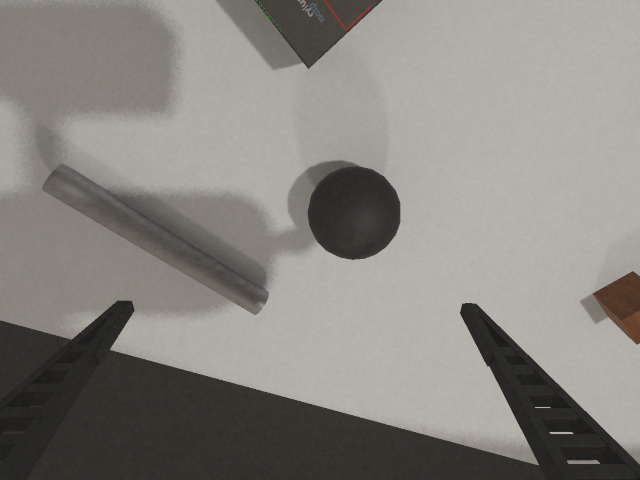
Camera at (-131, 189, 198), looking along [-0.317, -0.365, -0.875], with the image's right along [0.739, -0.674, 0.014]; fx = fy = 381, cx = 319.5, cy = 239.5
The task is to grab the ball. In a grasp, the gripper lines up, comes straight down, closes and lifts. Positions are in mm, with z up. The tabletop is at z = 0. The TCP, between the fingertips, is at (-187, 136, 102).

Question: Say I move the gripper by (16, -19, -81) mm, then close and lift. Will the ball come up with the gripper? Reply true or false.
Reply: true

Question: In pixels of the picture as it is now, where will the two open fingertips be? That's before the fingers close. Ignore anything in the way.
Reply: (250, 208) and (454, 211)

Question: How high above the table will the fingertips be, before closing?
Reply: 20 mm
